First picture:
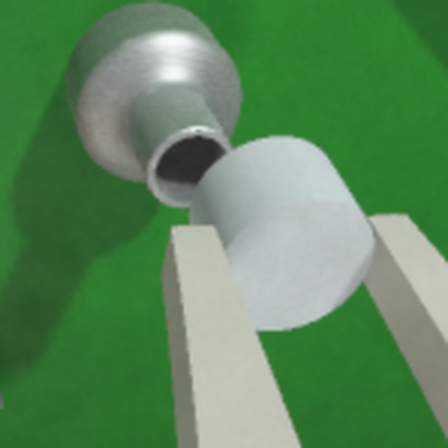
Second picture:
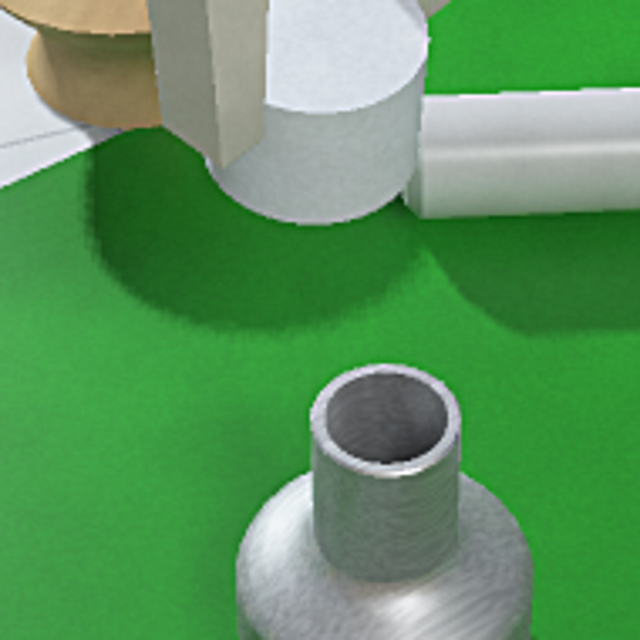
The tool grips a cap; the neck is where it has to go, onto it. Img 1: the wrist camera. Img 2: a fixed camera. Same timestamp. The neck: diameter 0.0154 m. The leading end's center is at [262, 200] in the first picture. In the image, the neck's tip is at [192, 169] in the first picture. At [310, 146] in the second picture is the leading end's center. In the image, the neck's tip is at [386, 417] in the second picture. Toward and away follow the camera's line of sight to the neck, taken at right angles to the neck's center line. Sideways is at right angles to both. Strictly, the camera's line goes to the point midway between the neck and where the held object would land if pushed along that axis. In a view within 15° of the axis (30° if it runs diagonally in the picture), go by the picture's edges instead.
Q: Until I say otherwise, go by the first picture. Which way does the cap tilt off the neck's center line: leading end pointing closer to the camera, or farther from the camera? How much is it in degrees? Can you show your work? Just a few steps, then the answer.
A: If it were straight, the cap would be seen about 36° from end-on
It's seen about 40° from end-on
Its back end leans 40 - 36 = 4° farther from the camera, so its leading end points closer to the camera
Final answer: Closer, 4°
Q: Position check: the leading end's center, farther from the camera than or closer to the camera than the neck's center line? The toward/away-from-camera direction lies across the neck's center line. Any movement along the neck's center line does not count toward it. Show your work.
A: The first picture: leading end at [262, 200], neck at [192, 169]
The second picture: leading end at [310, 146], neck at [386, 417]
Let g be the gap along the axis, d the offset away from the first picture's camera, and s the offset to the right in the first picture
s ≈ 6.8 mm
In the first picture it looks 8.5 mm out along the axis: 0.54 g + 0.84 d - 0.03 s = 8.5
In the second picture it looks 25.8 mm out along the axis: 0.67 g - 0.1 d + 0.73 s = 25.8
Solving: g = 29.8 mm, d = -8.8 mm
Final answer: Closer
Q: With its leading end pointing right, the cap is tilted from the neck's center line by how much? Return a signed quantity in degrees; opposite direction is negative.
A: 3
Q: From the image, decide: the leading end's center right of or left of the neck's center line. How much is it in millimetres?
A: Right, 6.8 mm
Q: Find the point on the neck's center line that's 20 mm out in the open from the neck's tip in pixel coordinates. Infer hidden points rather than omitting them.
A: [224, 232]
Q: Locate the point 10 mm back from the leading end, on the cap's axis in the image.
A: [284, 244]
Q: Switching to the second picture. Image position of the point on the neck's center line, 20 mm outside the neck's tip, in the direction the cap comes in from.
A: [387, 277]
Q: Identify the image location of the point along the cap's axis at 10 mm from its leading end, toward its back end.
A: [314, 71]
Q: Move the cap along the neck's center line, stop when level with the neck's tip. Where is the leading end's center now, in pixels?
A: [314, 360]
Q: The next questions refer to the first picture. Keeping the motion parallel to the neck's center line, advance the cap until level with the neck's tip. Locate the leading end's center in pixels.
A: [206, 110]
